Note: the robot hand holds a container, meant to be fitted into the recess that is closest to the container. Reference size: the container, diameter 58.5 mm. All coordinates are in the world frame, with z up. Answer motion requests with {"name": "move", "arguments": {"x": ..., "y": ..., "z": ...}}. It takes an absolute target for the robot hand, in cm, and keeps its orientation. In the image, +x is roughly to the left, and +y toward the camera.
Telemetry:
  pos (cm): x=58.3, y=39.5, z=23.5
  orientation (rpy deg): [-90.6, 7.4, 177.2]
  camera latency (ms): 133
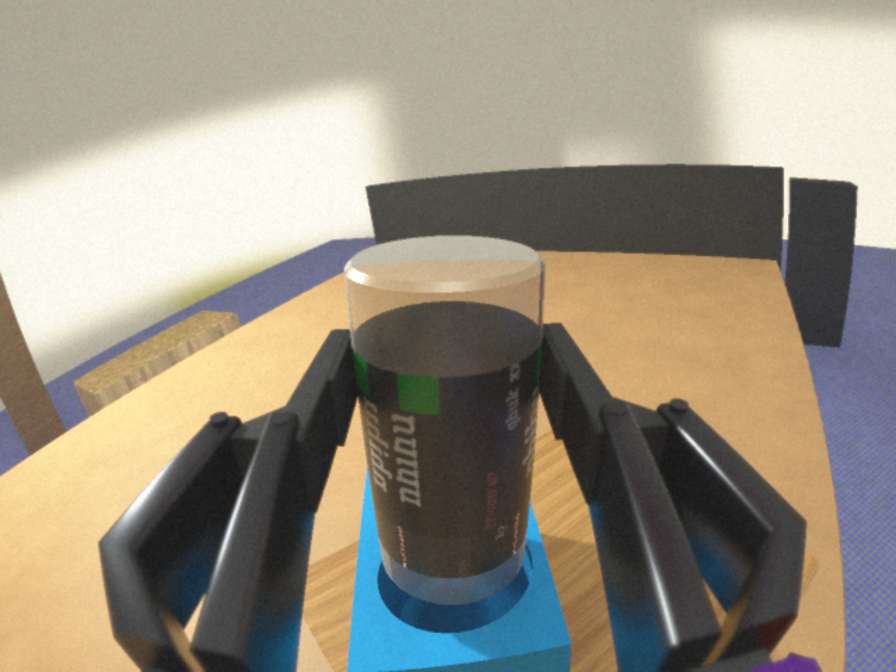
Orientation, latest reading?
[-90.6, 7.4, 177.2]

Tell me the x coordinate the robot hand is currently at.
58.3

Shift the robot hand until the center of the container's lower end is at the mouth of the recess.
{"name": "move", "arguments": {"x": 58.5, "y": 39.3, "z": 22.2}}
